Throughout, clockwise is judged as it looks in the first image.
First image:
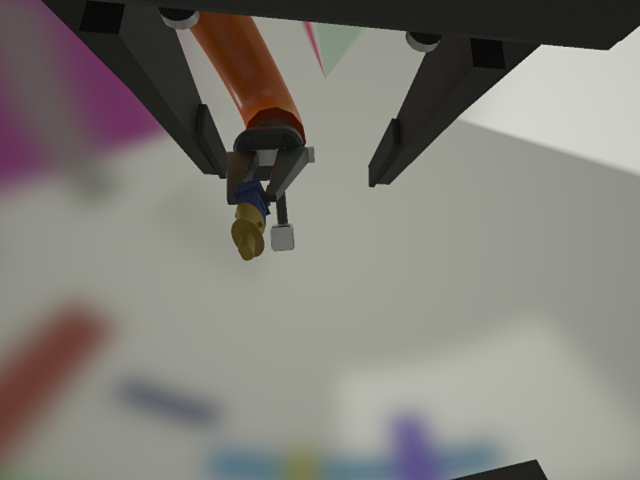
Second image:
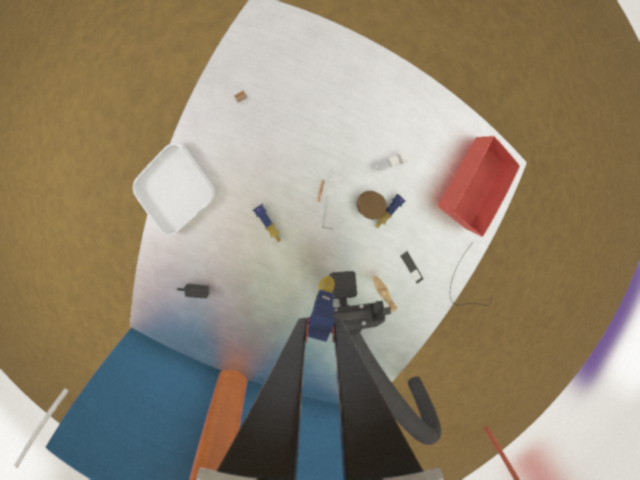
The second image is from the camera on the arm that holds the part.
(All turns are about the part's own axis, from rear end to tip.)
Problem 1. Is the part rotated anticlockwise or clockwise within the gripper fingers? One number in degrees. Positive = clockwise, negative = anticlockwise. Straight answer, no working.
-16
